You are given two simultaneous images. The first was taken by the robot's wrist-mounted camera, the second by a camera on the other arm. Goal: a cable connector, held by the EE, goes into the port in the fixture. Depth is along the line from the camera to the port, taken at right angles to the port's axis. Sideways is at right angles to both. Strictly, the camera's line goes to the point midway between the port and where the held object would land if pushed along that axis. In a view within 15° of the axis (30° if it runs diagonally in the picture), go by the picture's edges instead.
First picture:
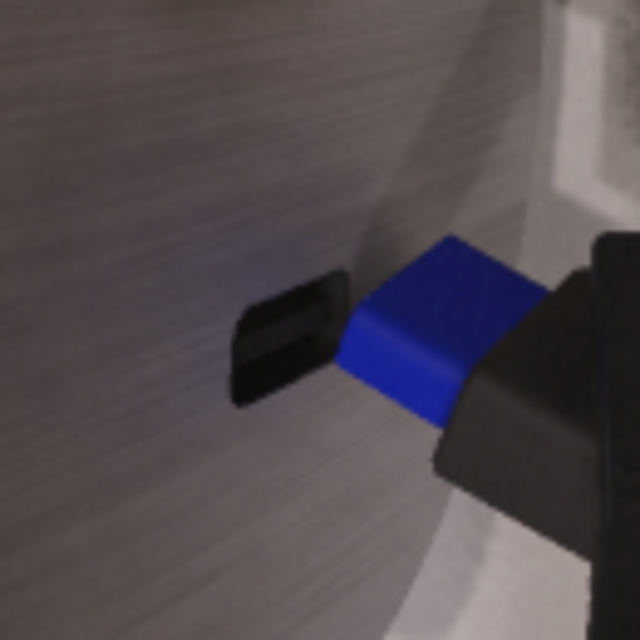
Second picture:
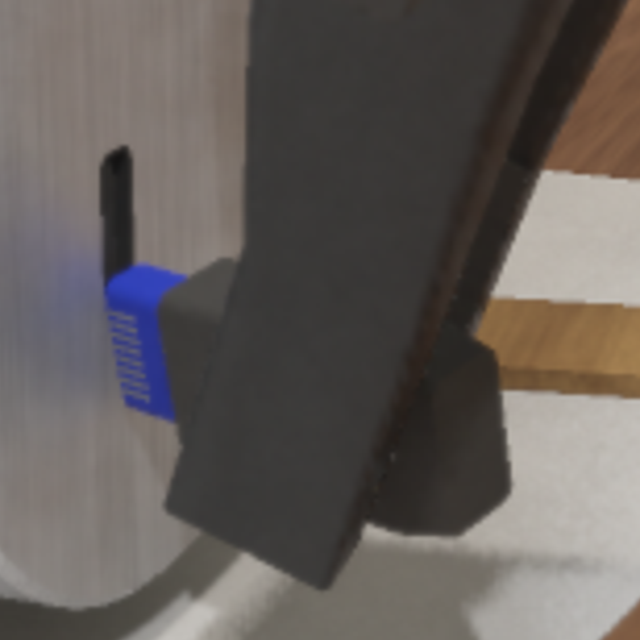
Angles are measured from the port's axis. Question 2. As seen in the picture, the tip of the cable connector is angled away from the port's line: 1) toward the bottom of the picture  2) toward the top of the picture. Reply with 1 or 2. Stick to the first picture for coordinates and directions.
2

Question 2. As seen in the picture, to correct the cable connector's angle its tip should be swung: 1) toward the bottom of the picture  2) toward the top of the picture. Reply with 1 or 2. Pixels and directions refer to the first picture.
1

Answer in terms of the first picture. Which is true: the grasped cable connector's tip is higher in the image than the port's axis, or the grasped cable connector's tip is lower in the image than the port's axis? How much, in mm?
Higher, 4.2 mm

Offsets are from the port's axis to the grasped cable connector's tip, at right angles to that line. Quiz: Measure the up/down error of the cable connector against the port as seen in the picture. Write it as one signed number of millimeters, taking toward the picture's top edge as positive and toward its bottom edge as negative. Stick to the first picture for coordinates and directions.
+4.2 mm

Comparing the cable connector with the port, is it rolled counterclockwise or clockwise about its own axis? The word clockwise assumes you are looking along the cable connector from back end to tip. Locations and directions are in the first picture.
Counterclockwise

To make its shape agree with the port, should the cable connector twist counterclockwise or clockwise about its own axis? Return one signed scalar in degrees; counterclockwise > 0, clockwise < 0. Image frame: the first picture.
-12

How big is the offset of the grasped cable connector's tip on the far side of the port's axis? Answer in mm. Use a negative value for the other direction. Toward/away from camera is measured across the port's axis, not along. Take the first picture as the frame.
10.1

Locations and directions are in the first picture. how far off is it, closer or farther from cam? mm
farther, 10.1 mm

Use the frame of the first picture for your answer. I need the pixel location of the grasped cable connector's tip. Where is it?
(394, 297)

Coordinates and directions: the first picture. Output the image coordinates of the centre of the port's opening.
(293, 336)

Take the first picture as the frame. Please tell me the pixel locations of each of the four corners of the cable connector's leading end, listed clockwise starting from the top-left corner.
(352, 304), (456, 225), (431, 290), (327, 372)

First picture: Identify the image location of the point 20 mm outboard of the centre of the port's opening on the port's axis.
(595, 407)

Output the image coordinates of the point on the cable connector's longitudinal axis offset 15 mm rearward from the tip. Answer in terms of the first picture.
(585, 407)

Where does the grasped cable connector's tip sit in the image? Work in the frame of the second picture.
(135, 335)

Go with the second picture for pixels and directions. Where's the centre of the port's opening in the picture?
(117, 223)

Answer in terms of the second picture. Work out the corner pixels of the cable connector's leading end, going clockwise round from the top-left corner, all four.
(100, 284), (147, 257), (170, 385), (124, 413)

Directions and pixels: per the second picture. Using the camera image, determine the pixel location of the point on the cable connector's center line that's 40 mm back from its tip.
(467, 441)

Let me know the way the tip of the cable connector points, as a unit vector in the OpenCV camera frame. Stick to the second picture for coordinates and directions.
[-0.72, -0.17, 0.67]

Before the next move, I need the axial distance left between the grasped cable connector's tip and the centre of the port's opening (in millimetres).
1.4 mm

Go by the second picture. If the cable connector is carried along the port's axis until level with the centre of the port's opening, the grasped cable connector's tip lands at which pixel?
(122, 334)

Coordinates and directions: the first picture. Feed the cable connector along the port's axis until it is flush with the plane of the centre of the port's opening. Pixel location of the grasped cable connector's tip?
(376, 292)
